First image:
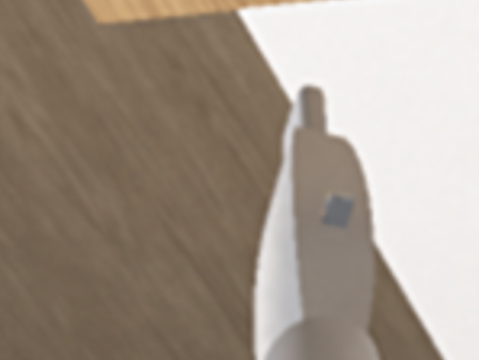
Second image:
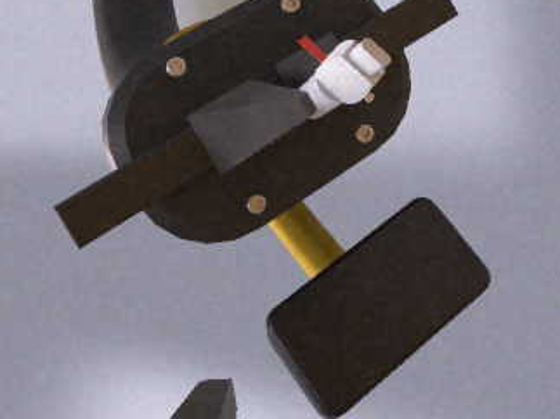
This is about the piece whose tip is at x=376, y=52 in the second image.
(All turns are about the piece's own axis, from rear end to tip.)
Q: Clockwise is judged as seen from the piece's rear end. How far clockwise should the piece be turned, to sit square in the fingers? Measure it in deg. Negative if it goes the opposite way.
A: -17
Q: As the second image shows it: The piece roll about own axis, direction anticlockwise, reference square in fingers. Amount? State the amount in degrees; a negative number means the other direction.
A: 17
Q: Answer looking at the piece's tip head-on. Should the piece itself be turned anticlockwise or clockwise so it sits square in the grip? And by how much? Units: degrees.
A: clockwise, 17 degrees
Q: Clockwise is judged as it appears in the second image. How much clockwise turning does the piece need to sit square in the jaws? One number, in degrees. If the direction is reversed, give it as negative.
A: 17
